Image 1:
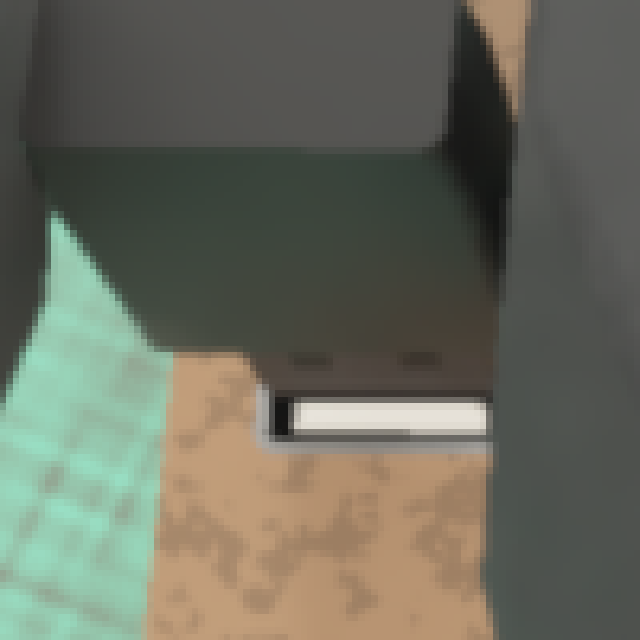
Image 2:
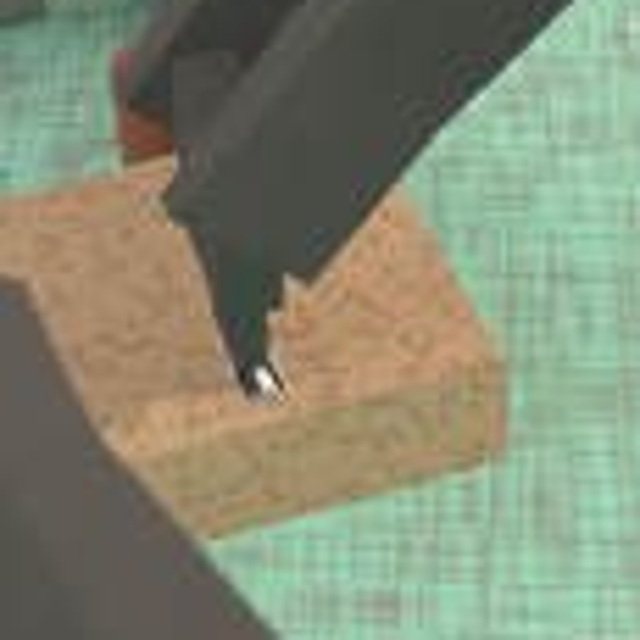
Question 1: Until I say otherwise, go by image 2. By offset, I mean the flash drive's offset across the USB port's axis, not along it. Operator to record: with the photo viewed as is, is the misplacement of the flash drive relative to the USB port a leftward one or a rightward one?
Leftward
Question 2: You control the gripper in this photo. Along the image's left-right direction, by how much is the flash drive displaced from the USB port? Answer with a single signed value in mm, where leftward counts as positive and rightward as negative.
+0.9 mm
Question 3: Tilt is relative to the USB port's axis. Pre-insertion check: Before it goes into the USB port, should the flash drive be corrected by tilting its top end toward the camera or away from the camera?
Its top end should be tilted 6° away from the camera.
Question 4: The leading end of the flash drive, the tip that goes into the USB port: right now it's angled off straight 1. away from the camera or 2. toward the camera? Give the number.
1
